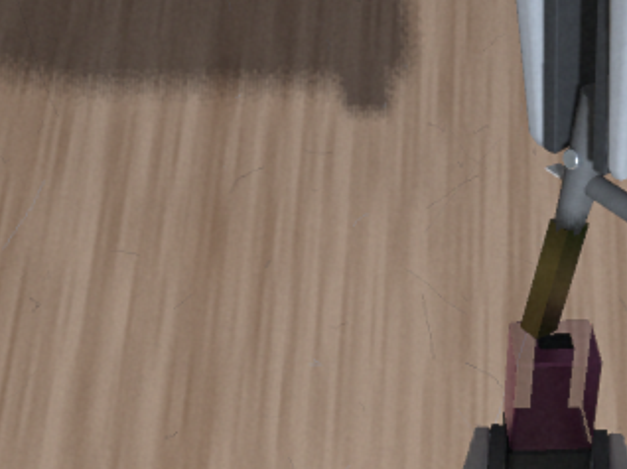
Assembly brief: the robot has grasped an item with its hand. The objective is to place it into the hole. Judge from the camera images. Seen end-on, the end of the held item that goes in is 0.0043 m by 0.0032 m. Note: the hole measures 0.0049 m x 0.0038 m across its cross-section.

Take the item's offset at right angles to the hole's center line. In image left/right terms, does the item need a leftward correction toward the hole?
No
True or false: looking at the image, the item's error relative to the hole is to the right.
False
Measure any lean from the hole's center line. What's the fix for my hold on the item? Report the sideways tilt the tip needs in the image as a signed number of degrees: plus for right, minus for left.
9.7°
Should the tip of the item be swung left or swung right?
It should be swung right.
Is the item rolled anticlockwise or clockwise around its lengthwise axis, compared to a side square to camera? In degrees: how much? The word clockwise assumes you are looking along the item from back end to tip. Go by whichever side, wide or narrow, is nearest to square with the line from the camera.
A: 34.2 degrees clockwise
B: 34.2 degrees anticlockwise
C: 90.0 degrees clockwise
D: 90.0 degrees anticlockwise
A
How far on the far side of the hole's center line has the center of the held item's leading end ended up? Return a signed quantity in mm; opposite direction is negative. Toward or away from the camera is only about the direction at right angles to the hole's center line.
0
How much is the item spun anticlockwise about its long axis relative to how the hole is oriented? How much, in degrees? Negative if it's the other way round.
39.5
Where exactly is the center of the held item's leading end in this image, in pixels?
(538, 329)
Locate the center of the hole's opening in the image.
(555, 341)
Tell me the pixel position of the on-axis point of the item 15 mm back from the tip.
(565, 235)
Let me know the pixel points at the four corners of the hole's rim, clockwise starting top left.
(535, 333), (570, 333), (574, 348), (539, 349)
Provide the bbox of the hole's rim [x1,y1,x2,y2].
[535, 333, 574, 349]
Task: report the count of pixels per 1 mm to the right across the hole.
7.2
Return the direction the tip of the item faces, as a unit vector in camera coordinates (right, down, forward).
[-0.21, 0.72, 0.66]
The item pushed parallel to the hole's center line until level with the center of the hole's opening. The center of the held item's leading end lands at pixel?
(537, 341)
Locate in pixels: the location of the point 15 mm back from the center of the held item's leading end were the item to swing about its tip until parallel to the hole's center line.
(546, 233)
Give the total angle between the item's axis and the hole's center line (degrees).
9.7
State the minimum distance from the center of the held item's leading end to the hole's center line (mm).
2
